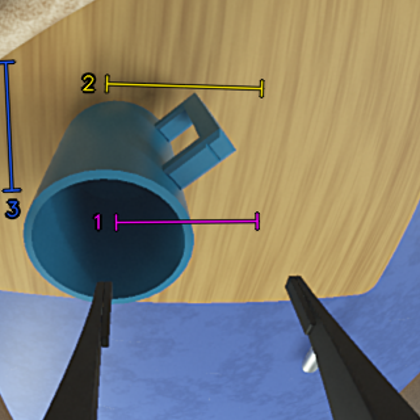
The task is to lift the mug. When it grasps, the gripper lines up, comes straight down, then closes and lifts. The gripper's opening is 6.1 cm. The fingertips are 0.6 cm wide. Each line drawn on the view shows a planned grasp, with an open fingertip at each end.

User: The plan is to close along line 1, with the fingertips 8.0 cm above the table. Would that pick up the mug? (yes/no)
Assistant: yes
